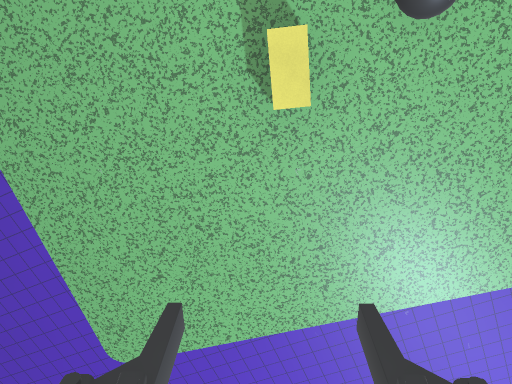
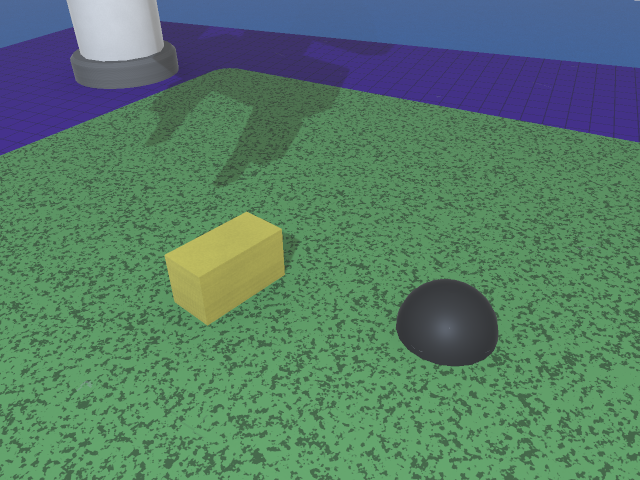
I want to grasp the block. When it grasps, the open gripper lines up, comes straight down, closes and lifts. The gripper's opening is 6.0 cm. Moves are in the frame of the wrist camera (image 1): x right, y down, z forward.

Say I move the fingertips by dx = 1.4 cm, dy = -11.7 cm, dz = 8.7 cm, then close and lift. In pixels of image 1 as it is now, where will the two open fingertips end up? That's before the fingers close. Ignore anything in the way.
(236, 69) and (337, 67)

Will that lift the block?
Yes.
